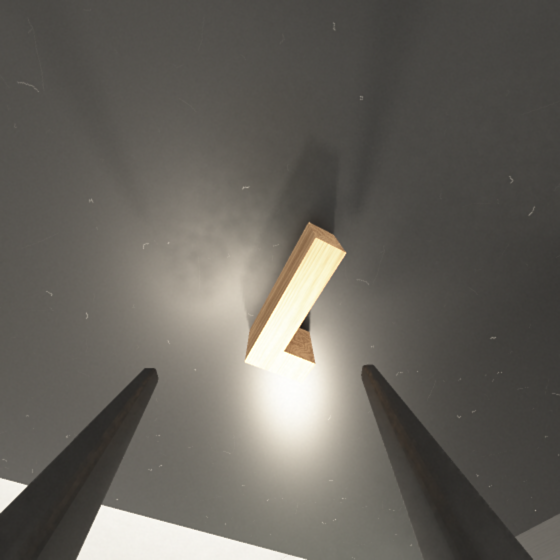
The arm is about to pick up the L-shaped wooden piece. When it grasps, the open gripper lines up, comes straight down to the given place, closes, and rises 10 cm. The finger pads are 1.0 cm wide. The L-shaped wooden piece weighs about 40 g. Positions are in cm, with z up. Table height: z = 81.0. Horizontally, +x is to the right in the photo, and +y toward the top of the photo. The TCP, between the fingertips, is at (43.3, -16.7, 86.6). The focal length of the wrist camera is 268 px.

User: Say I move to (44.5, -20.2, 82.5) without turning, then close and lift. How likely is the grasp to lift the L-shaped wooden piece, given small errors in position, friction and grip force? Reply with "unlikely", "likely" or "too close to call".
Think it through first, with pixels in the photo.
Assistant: Open fingertips: (206, 368) and (355, 365)
Their height above the table: 1.5 cm
Way in: clear.
The fingers overlap it by 1.8 cm from their tips.
They meet a corner or a slope.
That's too steep for friction to hold.
Answer: unlikely

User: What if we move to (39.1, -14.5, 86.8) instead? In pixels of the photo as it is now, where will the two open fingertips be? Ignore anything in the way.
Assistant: (56, 342) and (280, 339)

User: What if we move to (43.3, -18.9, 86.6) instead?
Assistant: (165, 404) and (356, 401)

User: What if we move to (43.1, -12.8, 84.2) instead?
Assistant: (156, 287) and (353, 284)

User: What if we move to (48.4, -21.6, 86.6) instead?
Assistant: (257, 434) and (434, 431)

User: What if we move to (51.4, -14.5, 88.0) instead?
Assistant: (317, 358) and (555, 354)

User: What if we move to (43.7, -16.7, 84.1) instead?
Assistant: (180, 342) and (355, 340)

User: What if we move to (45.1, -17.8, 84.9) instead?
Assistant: (202, 366) and (381, 363)
